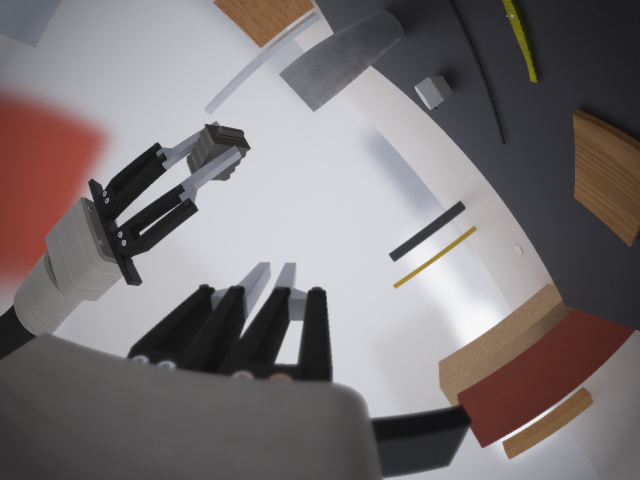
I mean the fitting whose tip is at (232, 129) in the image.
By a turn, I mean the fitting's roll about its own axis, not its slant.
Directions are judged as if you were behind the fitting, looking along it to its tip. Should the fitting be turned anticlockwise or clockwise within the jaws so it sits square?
Clockwise
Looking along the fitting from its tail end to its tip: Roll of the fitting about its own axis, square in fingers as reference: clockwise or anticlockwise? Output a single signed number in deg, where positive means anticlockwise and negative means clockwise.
9
